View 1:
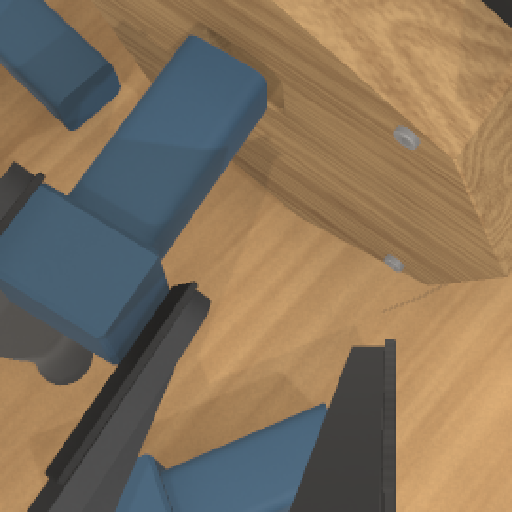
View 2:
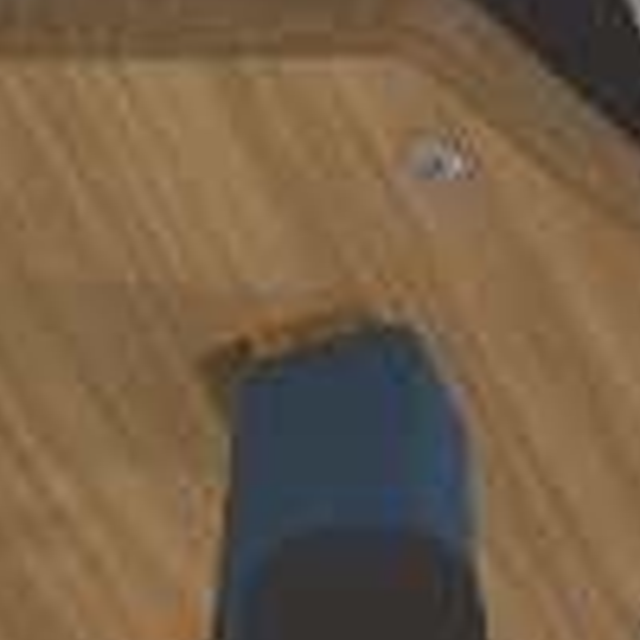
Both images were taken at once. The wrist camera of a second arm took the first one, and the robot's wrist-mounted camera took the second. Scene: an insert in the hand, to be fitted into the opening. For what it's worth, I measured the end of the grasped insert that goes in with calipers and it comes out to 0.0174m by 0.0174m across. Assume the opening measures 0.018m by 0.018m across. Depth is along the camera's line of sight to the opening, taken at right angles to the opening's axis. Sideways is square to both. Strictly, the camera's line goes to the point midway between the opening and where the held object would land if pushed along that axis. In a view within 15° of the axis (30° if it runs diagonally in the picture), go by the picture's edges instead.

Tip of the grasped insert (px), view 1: (228, 73)
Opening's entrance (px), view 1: (244, 71)
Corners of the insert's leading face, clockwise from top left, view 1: (186, 30), (267, 76), (267, 114), (192, 70)
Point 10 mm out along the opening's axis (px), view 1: (211, 109)
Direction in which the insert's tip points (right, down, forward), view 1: [0.50, -0.78, 0.39]
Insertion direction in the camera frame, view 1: [0.58, -0.74, 0.35]
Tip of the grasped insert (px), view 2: (353, 413)
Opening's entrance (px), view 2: (313, 409)
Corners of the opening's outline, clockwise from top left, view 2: (183, 365), (360, 303), (442, 451), (271, 507)
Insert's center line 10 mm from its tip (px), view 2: (352, 486)
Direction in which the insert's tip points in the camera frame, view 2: [0.00, -0.38, 0.93]
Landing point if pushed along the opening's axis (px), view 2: (356, 390)
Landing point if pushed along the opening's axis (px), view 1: (240, 59)
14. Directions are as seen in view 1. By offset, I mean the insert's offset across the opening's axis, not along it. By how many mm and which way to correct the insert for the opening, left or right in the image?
2.0 mm right
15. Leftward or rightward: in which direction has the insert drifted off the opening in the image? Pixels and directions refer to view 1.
Leftward
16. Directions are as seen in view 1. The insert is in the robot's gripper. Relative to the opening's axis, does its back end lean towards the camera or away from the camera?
Towards
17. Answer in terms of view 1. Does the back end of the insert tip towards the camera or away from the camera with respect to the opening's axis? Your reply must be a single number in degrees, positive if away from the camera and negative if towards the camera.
-3
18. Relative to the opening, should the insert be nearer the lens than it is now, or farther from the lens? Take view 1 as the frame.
Farther
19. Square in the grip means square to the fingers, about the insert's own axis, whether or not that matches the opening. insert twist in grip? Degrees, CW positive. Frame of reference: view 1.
-21°
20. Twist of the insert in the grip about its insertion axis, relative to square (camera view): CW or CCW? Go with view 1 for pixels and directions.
CCW
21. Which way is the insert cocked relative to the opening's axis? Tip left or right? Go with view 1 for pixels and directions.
Left
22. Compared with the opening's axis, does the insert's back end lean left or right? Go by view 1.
Right
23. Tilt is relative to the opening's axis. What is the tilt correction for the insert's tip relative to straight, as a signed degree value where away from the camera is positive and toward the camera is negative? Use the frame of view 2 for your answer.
+4°
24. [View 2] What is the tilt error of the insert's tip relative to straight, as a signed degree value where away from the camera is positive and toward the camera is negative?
-4°
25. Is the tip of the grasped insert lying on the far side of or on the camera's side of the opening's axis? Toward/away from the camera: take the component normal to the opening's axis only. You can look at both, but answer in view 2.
Camera's side
